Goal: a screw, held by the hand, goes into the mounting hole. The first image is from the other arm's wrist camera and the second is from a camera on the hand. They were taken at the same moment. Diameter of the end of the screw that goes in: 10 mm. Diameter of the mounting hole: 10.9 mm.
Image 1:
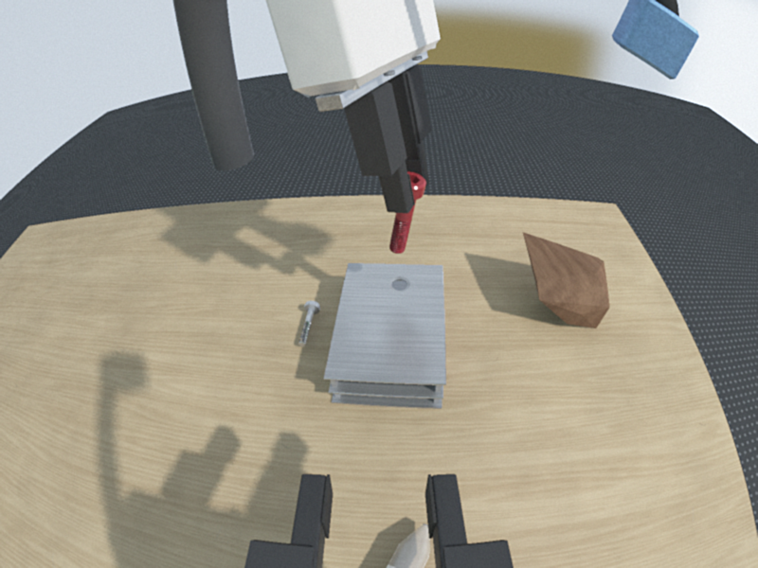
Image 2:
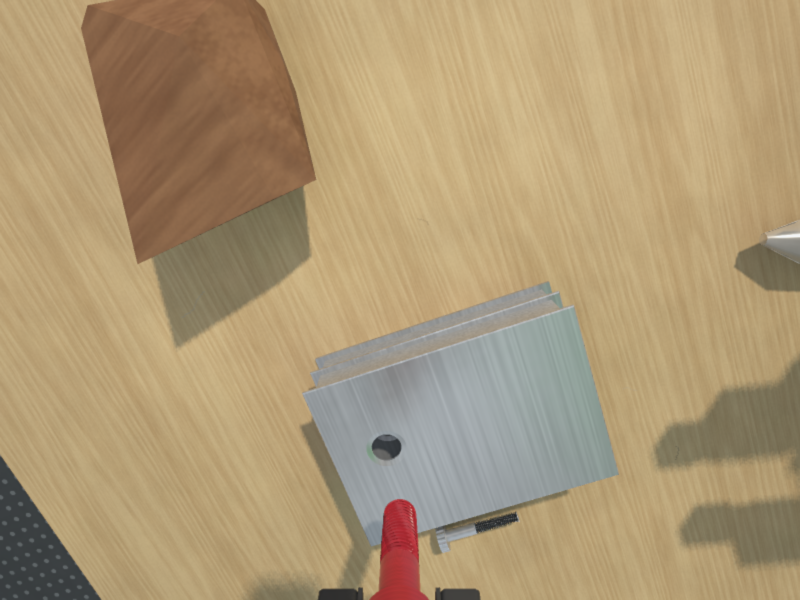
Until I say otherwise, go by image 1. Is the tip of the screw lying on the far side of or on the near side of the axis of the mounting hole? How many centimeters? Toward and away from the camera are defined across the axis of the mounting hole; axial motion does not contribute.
Near side, 0.5 cm
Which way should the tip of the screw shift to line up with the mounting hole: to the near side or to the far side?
Far side
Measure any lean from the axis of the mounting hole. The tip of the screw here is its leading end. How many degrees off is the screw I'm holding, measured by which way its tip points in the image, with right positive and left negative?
-10°
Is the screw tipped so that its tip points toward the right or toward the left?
Its tip points toward the left.
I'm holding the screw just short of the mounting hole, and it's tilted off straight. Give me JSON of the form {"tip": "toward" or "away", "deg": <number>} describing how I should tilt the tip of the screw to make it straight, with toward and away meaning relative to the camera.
{"tip": "toward", "deg": 4}
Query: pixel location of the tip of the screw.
x=397, y=248
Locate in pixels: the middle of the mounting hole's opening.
x=399, y=283
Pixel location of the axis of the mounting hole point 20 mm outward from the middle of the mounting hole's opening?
x=399, y=262
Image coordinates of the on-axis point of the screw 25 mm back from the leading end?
x=403, y=217
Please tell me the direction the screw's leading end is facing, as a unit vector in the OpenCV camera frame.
[-0.12, 0.64, 0.75]
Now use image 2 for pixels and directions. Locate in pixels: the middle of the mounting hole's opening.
x=386, y=448
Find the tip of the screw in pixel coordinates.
x=399, y=514
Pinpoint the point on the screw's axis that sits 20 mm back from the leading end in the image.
x=399, y=554
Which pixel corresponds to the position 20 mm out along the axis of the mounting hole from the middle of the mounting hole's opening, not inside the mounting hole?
x=385, y=483
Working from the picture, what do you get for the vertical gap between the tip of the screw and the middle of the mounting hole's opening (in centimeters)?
3.5 cm
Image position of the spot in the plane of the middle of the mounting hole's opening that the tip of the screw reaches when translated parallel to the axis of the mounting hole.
x=399, y=446
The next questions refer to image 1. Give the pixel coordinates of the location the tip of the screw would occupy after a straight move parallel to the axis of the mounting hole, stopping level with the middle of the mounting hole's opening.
x=398, y=288
